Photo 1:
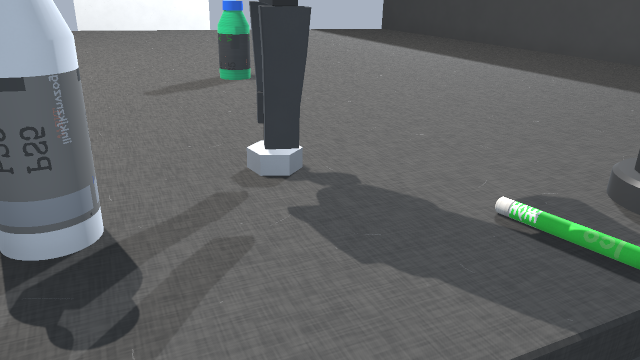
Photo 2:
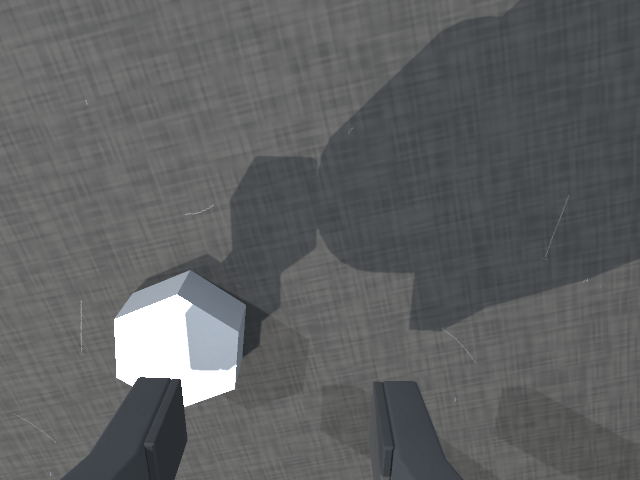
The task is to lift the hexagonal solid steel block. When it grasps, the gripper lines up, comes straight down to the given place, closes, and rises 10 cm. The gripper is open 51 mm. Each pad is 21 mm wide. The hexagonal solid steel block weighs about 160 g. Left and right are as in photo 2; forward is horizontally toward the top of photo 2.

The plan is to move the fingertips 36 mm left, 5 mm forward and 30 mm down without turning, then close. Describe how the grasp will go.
It's held firmly, and lifts cleanly.

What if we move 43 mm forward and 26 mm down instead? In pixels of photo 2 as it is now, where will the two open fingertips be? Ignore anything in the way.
(192, 227) and (368, 229)
